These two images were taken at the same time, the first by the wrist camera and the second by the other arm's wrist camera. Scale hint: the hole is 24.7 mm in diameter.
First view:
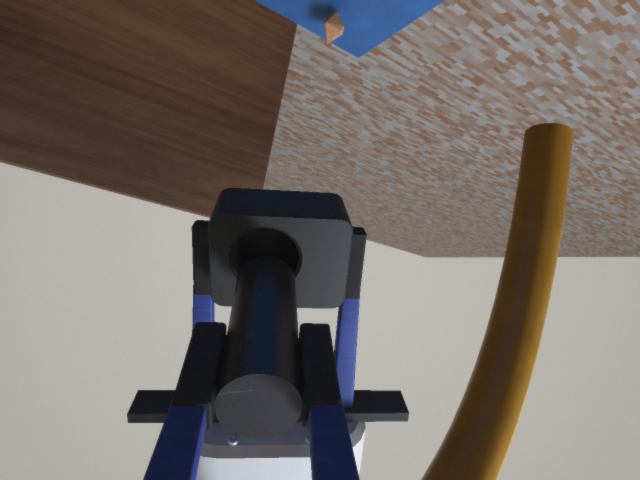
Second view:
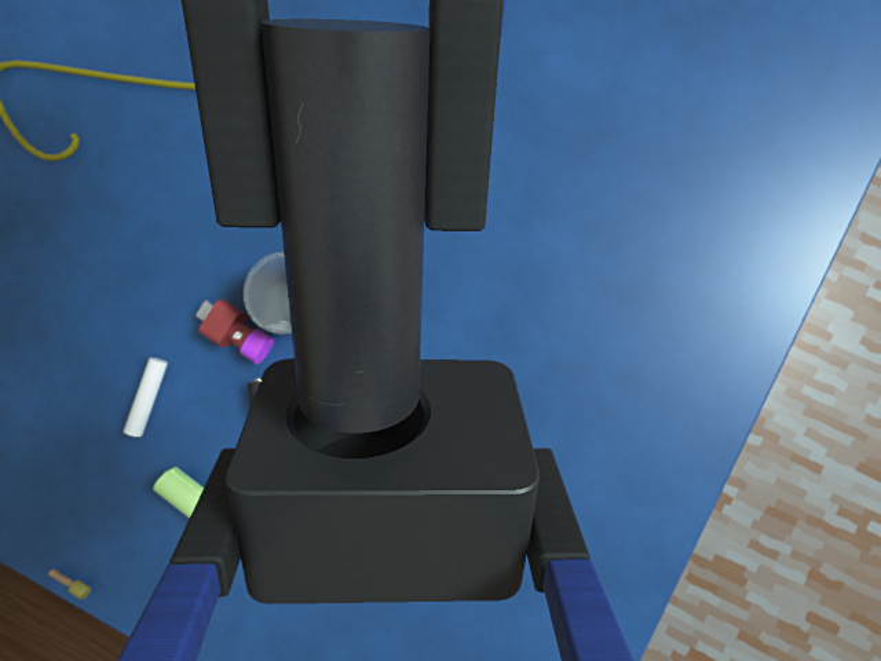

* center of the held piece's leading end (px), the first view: (266,282)
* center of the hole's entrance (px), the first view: (265,259)
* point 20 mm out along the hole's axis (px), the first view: (263,288)
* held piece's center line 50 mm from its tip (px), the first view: (260,383)
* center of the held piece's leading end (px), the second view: (359,393)
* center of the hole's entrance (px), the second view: (359,409)
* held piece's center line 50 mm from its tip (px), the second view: (349,90)
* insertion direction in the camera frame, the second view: [-0.04, 0.86, 0.51]
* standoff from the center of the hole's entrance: 7.4 mm
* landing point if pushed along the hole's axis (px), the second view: (360,426)
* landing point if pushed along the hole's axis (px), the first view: (266,272)
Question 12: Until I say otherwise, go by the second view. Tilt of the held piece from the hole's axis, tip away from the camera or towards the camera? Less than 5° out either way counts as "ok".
ok
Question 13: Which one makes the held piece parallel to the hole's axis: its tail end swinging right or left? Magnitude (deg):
0°
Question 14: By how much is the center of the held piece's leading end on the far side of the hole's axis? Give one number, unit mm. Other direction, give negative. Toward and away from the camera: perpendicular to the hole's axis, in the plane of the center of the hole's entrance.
-5.2
